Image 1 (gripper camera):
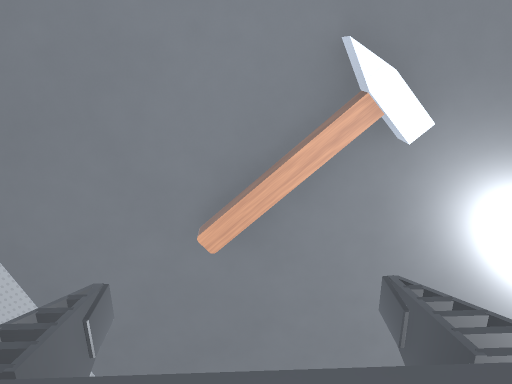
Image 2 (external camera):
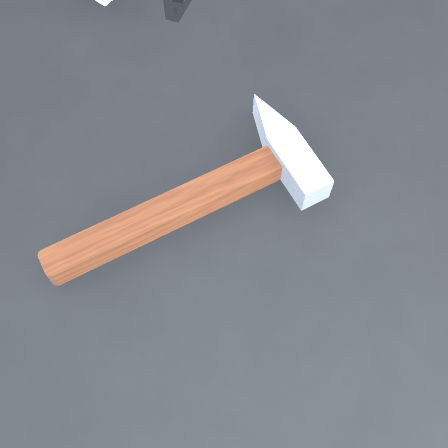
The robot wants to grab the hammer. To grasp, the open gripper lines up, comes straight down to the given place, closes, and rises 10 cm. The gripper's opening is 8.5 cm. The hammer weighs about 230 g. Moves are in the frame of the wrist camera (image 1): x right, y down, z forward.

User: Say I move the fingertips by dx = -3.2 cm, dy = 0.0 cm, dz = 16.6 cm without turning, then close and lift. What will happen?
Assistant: It slips out as the fingers close.
